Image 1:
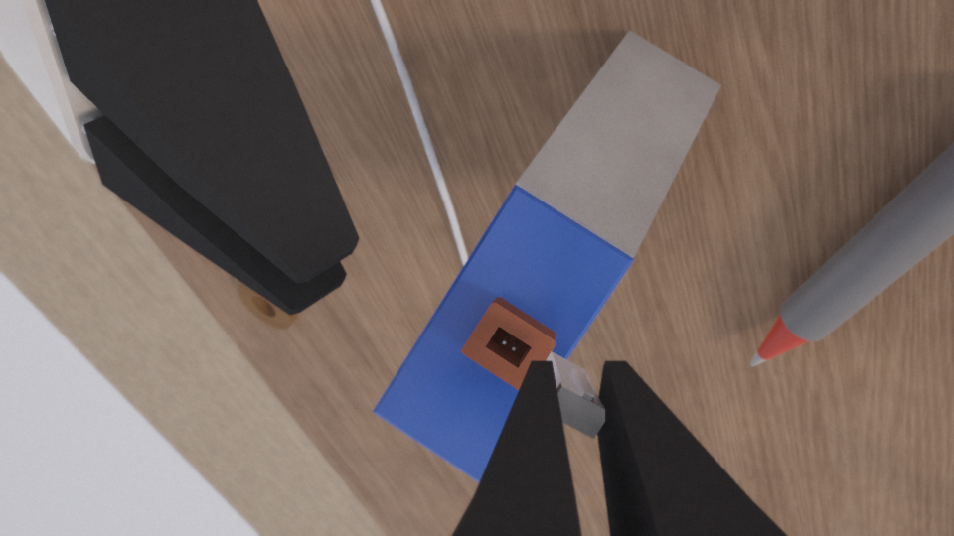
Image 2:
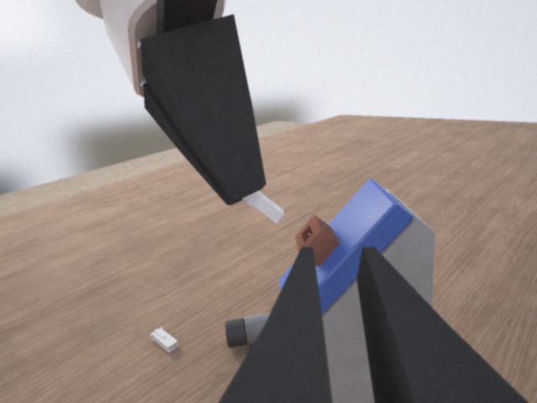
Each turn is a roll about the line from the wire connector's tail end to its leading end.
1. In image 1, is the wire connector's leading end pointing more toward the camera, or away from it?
Away

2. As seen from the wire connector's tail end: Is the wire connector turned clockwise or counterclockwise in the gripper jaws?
Clockwise
